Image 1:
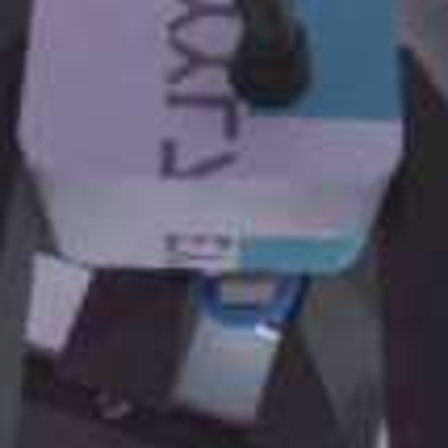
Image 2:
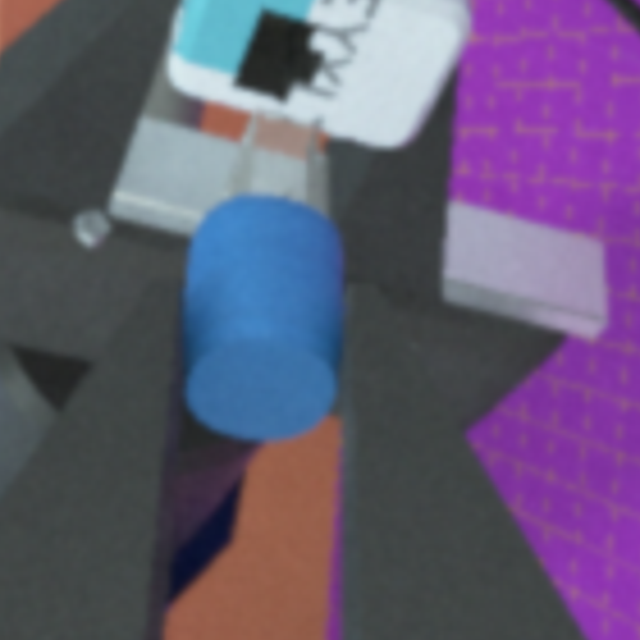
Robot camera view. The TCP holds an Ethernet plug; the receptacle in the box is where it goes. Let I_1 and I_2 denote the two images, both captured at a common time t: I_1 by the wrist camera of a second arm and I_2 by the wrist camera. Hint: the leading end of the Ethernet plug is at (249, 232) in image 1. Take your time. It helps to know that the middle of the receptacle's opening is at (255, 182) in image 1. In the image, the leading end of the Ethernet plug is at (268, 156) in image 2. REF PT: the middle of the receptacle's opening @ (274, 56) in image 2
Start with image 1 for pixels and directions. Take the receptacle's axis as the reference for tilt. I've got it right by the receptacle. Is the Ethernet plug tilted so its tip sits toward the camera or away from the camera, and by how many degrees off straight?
Tip toward the camera, 5°
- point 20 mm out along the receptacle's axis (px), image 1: (247, 238)
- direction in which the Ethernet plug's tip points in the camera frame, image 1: [0.00, -0.42, -0.91]
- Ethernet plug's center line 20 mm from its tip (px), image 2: (264, 283)
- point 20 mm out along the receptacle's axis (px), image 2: (268, 171)
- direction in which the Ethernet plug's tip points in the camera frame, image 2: [0.01, -0.64, 0.77]
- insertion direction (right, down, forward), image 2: [0.02, -0.69, 0.72]
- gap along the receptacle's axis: 18 mm
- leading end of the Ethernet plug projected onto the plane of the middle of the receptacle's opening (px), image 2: (273, 55)
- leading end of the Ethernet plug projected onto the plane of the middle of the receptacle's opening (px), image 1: (256, 181)
